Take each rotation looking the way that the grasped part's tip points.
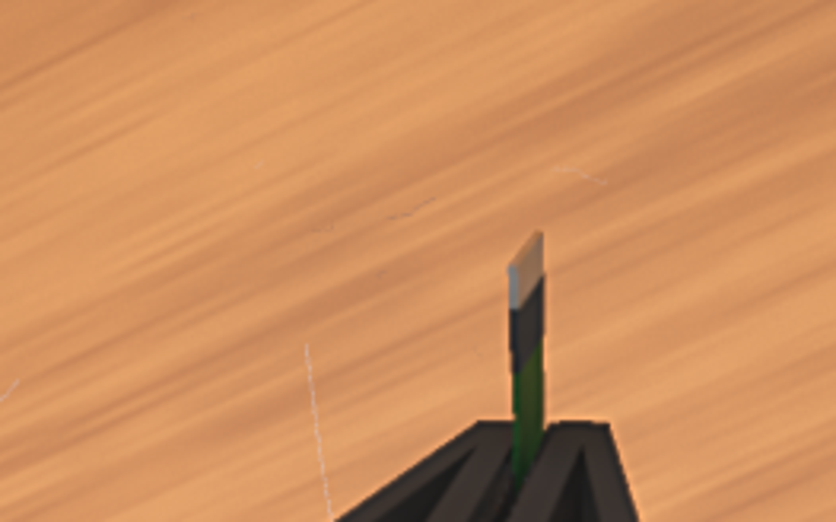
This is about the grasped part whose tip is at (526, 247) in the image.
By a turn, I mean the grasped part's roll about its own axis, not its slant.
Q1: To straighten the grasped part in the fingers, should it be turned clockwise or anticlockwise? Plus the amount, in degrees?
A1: 6 degrees clockwise

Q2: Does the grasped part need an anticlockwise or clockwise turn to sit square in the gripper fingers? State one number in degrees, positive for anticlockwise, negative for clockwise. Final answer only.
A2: -6

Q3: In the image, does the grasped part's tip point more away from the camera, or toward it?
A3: Toward
